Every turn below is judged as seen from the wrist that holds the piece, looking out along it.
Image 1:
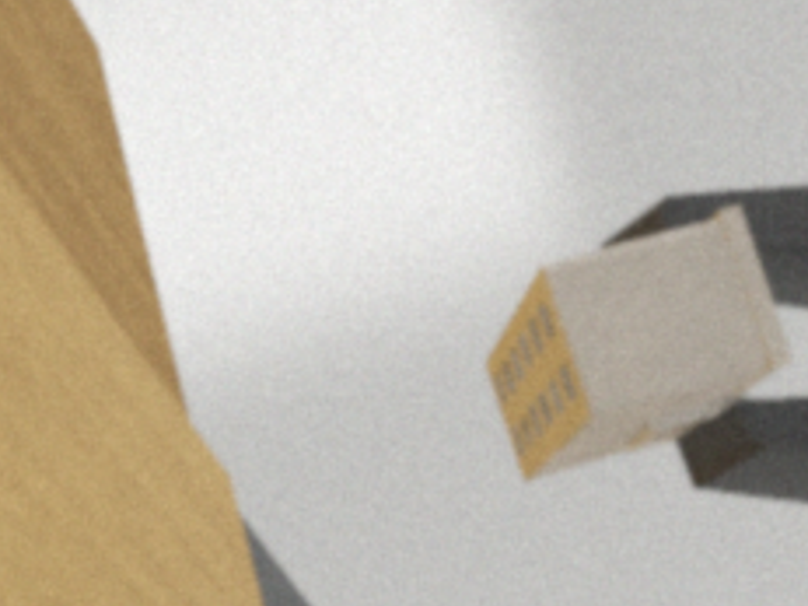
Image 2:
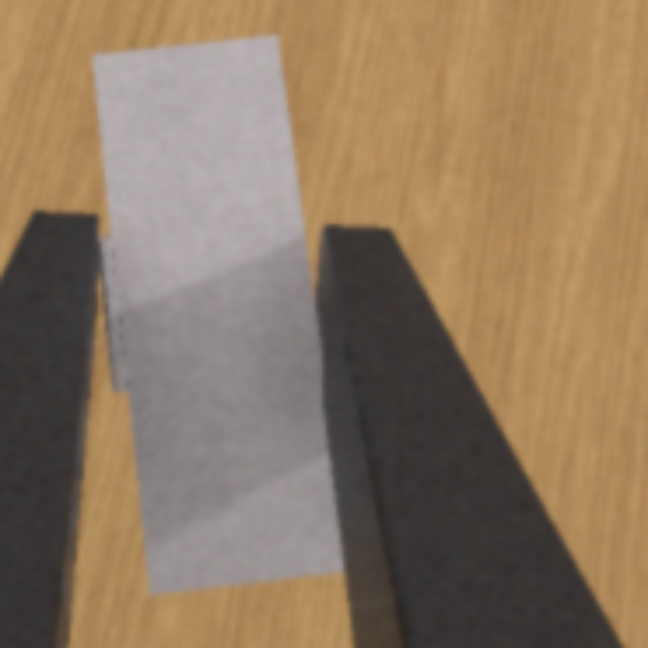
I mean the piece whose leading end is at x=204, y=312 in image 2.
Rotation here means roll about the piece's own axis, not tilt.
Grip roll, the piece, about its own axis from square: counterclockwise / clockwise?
Counterclockwise
